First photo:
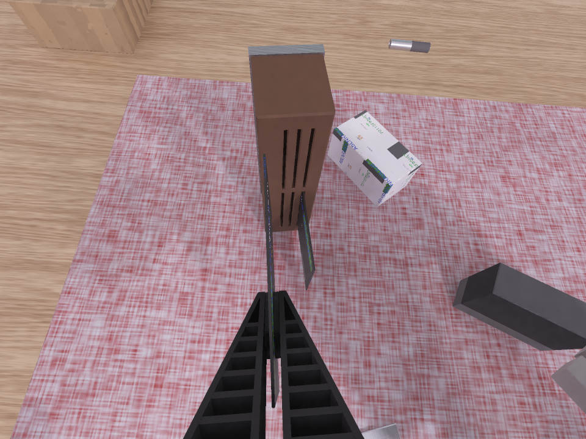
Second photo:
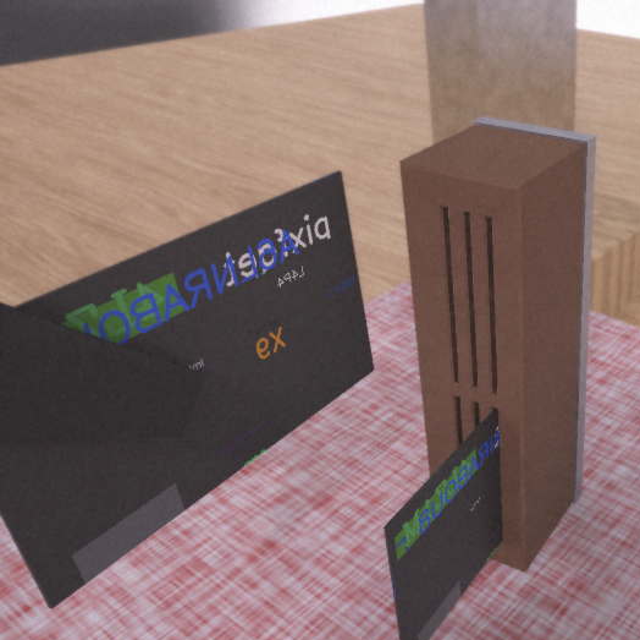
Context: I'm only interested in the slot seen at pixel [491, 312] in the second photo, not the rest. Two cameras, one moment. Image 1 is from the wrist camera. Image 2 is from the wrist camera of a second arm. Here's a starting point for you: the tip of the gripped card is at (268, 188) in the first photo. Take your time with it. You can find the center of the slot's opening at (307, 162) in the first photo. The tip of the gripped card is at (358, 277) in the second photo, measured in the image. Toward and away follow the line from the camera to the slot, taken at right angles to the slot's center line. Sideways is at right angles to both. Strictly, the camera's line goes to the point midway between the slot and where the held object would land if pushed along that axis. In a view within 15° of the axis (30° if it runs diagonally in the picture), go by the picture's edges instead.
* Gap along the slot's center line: 23.1 mm
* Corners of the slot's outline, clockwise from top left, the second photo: (485, 220), (490, 221), (496, 394), (491, 392)
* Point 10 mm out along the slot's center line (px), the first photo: (310, 178)

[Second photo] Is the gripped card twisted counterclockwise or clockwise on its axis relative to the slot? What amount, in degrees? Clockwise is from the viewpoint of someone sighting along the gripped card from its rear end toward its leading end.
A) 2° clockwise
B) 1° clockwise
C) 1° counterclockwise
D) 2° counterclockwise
D
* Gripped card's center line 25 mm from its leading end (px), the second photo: (280, 322)
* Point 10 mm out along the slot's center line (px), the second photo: (471, 330)
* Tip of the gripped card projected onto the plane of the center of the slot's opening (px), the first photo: (264, 147)
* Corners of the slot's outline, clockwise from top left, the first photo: (311, 130), (314, 130), (305, 187), (302, 187)

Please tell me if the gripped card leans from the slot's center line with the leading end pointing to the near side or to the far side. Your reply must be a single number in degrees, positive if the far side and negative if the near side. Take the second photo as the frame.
-2

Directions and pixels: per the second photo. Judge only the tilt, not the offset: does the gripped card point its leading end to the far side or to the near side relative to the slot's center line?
Near side

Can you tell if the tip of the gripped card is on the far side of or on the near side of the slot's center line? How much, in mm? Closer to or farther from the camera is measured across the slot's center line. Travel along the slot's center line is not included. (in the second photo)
6.7 mm to the far side

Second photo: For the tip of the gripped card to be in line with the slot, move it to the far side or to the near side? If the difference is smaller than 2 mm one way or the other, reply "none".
Near side
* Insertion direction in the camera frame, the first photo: [-0.11, -0.91, 0.41]

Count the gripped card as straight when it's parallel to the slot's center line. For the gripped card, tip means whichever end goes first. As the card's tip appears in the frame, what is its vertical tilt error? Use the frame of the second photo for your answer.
Tip tilted down

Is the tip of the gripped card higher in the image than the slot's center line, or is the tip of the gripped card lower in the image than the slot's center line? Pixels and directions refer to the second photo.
Higher

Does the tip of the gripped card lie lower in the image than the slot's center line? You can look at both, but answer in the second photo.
No
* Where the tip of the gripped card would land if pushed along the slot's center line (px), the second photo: (413, 242)

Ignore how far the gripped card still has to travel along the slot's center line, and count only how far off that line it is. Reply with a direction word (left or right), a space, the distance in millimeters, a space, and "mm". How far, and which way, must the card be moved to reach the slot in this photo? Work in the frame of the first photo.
right 21.5 mm
